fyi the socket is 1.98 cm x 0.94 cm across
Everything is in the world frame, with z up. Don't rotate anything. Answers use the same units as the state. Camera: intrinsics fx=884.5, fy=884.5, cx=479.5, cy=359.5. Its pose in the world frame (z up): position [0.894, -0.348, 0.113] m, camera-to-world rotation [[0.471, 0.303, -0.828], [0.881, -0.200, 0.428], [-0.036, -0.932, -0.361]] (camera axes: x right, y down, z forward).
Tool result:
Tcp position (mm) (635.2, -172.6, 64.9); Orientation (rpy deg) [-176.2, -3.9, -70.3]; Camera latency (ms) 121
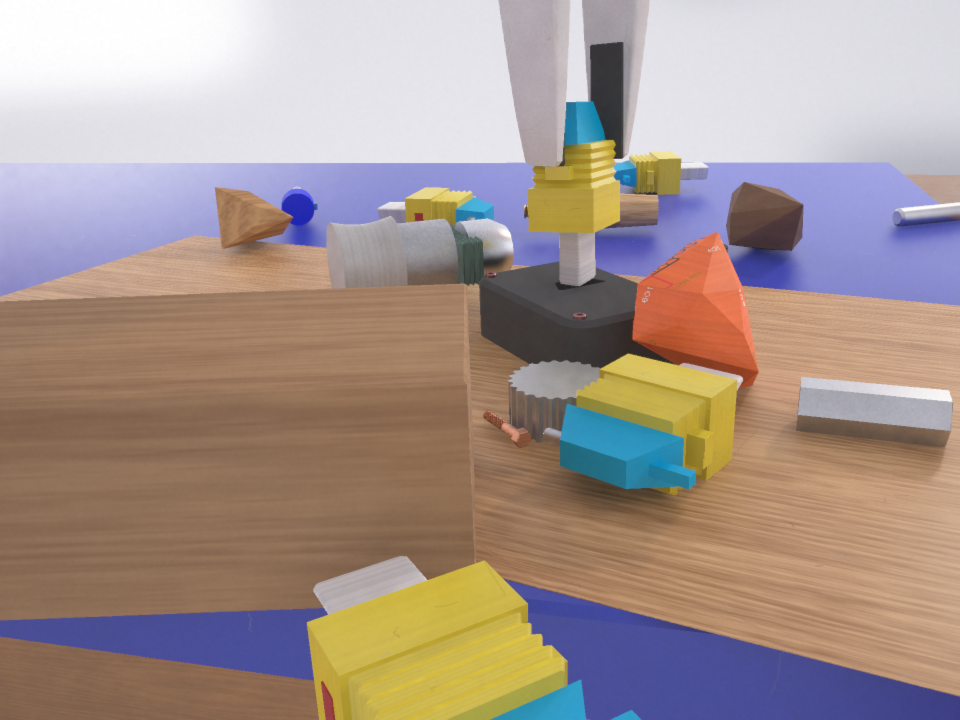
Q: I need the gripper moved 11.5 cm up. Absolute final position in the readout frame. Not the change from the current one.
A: (635.2, -172.6, 179.9)

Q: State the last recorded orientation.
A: [-176.2, -3.9, -70.3]
